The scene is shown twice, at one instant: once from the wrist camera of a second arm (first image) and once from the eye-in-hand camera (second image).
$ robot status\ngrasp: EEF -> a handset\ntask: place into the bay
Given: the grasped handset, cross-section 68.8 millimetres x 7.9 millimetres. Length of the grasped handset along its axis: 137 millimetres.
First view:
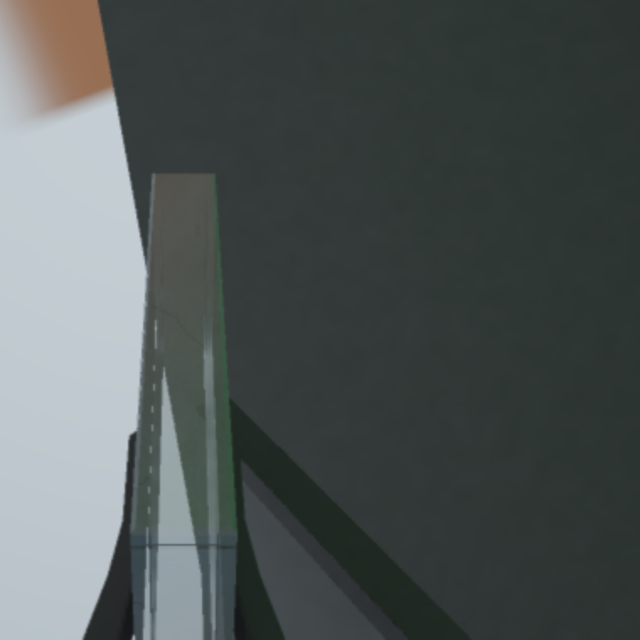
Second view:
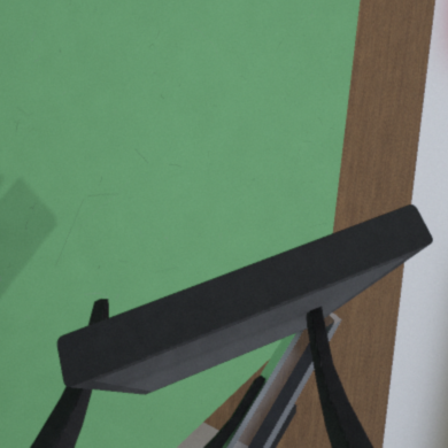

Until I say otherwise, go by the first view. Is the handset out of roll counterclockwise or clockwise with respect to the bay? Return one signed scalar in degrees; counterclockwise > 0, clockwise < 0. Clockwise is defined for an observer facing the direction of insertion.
-33

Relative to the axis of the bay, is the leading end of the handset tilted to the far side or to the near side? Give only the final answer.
Far side

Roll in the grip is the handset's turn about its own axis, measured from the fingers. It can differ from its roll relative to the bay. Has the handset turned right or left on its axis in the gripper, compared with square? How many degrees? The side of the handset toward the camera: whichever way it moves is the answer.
21° left

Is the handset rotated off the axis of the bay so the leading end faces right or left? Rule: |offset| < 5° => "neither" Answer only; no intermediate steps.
neither

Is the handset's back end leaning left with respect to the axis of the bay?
No
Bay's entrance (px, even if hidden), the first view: (183, 500)
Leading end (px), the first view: (321, 515)
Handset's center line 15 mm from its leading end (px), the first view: (319, 579)
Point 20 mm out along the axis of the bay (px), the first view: (183, 574)
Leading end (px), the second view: (228, 347)
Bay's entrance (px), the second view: (279, 394)
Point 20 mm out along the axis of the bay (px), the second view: (290, 388)
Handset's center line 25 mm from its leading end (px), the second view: (231, 342)
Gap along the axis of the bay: 3.8 mm
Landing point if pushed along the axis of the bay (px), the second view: (227, 349)
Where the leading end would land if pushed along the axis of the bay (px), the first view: (322, 500)

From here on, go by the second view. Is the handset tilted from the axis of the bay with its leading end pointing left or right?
Right

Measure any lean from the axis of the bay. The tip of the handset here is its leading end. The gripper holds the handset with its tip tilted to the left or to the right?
The tip is tilted to the right.

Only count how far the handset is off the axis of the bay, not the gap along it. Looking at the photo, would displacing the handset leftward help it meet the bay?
No
